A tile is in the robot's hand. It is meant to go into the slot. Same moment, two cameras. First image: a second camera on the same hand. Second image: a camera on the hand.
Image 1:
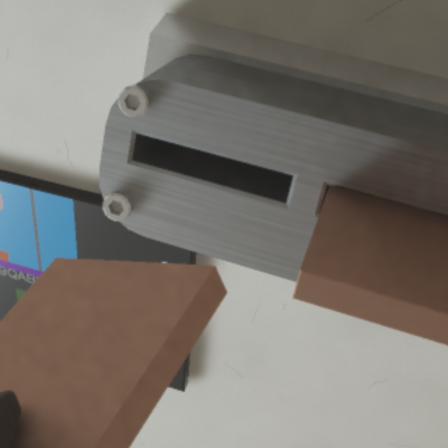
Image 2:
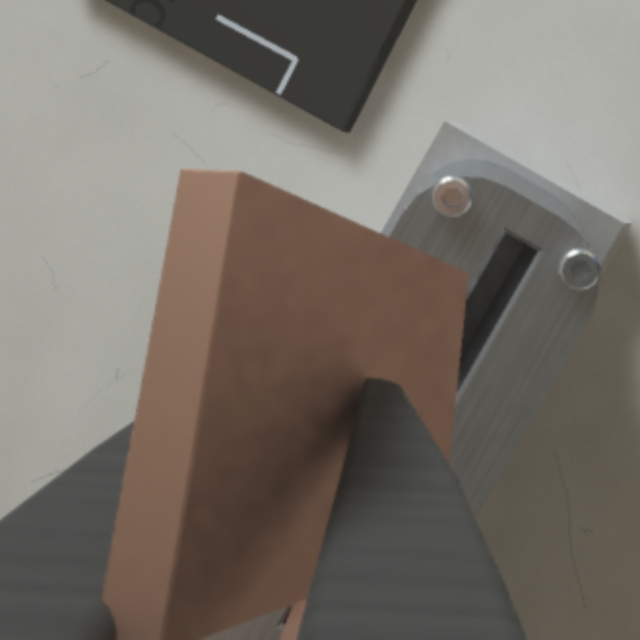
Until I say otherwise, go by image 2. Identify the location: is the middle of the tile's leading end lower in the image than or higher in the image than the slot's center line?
higher
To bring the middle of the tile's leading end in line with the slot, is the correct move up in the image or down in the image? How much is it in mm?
down, 2.0 mm
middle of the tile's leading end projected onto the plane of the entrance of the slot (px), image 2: (451, 319)
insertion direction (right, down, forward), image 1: [0.30, -0.36, 0.88]
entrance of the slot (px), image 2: (471, 331)
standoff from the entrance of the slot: 40.6 mm
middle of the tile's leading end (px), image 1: (136, 272)
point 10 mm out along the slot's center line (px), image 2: (468, 349)
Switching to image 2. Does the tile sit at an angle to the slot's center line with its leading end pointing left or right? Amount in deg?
right, 14°
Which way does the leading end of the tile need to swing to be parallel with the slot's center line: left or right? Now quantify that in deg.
left, 14°
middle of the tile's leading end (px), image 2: (435, 404)
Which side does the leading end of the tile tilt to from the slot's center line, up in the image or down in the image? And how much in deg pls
down, 18°
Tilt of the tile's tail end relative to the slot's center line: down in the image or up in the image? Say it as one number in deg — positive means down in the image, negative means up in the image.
-18
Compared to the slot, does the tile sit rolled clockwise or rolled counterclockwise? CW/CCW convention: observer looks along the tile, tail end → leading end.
counterclockwise
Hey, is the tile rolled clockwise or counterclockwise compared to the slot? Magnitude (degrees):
counterclockwise, 27°
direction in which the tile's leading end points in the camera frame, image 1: [0.48, -0.62, 0.62]
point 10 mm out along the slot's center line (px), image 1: (195, 185)
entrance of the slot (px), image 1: (209, 168)
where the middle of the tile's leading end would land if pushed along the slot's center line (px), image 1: (204, 185)
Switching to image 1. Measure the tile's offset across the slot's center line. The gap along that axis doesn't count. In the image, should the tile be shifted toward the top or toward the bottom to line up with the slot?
Toward the top
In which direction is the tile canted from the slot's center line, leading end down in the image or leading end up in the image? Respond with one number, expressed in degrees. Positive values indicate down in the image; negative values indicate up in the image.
-20
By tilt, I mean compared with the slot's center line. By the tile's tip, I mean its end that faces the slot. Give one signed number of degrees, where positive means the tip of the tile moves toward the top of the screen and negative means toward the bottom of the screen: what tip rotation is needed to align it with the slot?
-20
